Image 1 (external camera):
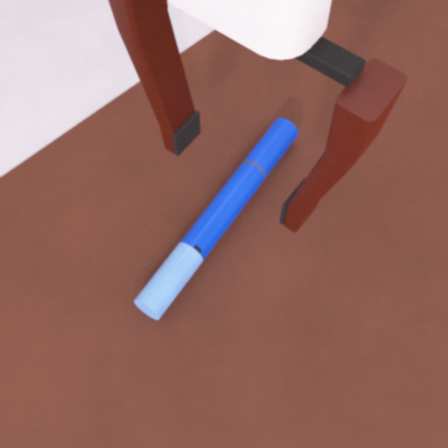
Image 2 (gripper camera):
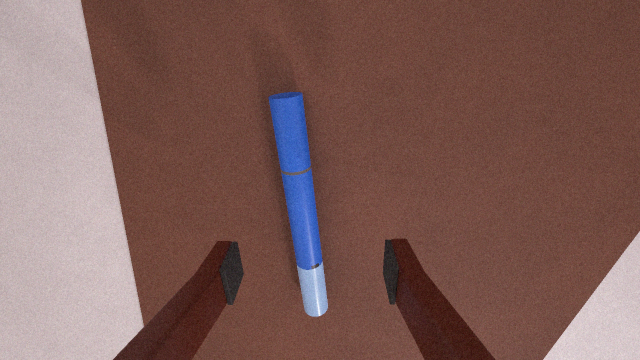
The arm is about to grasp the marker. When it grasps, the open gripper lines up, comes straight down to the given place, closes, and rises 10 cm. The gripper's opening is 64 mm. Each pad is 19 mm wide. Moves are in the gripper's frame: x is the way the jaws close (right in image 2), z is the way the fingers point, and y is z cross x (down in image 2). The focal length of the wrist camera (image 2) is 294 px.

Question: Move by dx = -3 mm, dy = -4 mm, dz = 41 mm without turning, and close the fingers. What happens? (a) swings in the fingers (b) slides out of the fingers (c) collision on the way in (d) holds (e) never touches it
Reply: d

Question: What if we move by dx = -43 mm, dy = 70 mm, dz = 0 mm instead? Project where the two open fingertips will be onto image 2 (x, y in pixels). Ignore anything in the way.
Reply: (184, 355) and (297, 356)

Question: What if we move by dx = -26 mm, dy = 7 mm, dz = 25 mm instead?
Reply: (208, 236) and (326, 234)

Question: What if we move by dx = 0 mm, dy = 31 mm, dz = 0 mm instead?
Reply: (250, 306) and (380, 305)

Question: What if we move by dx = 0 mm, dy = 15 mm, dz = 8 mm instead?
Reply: (250, 269) and (379, 268)
